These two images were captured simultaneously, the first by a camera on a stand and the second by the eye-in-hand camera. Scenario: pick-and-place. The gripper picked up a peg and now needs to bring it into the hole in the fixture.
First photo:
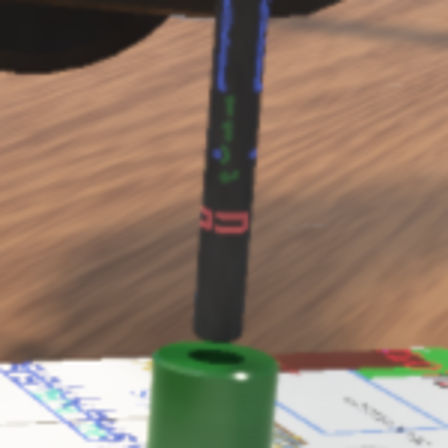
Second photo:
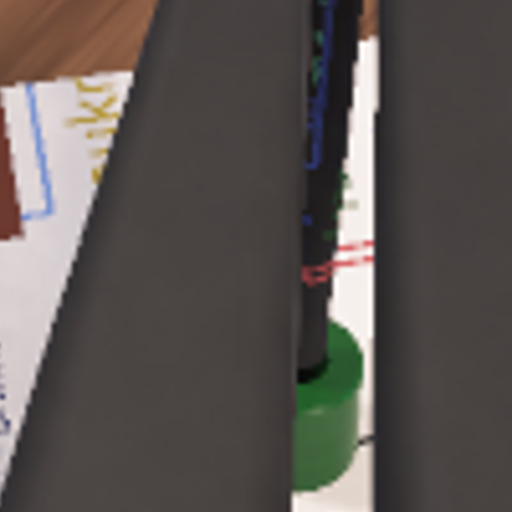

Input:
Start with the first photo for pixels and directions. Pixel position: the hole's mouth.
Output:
(216, 356)
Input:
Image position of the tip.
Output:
(217, 335)
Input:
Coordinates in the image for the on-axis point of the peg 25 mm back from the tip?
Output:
(238, 50)
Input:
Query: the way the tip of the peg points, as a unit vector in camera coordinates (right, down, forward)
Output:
[-0.06, 0.92, 0.38]
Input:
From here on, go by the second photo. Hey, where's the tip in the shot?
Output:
(300, 351)
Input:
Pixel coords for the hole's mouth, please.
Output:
(299, 359)
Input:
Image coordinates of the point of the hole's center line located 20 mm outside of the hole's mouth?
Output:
(308, 201)
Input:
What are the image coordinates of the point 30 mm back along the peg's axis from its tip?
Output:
(327, 72)
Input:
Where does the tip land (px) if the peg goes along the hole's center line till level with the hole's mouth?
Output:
(299, 364)
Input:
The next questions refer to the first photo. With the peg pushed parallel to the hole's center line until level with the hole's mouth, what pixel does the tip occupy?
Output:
(215, 355)
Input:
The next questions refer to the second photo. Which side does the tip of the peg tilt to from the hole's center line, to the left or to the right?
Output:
left
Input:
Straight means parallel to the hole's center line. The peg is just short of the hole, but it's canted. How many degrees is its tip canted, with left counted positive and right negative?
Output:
+2°
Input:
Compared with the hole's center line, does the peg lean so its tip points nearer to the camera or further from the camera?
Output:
nearer
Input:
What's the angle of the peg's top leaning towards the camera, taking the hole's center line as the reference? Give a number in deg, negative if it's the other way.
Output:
-6
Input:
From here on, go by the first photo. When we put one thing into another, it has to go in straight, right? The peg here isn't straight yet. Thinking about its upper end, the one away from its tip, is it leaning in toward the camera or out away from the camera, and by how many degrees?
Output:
In toward the camera, 7 degrees.
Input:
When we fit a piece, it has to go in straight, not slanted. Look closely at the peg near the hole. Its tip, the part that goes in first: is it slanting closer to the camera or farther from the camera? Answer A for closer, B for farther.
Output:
B
